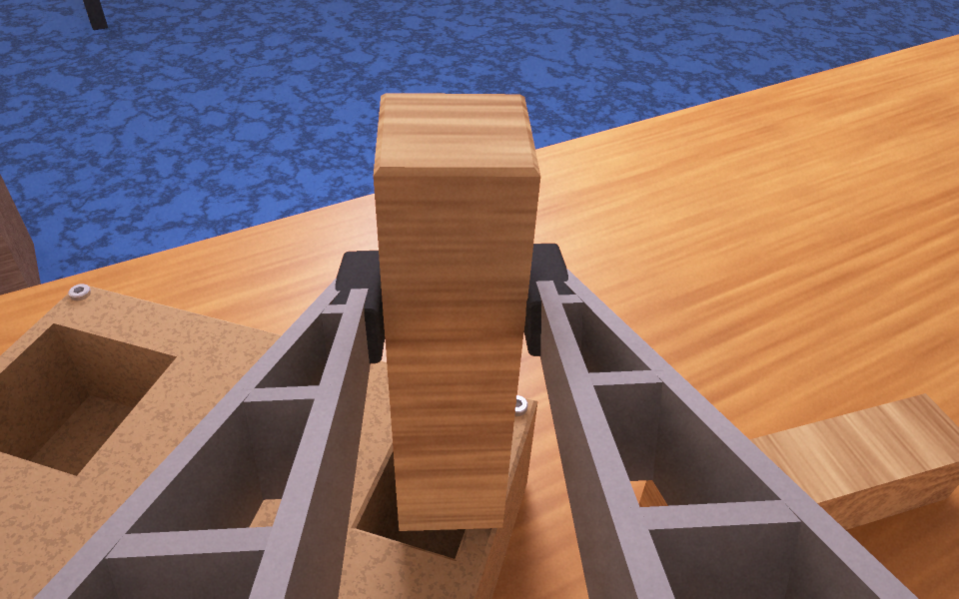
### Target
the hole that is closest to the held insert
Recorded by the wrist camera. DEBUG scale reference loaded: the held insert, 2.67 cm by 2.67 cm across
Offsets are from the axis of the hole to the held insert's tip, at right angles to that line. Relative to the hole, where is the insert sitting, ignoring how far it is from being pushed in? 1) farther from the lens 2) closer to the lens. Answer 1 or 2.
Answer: 1
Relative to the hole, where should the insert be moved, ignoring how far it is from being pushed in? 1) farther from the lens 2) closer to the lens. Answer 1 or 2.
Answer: 2
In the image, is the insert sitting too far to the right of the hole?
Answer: Yes
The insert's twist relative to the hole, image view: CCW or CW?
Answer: CCW
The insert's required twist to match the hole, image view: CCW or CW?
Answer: CW
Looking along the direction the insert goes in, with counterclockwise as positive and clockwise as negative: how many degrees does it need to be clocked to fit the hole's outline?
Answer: -20°
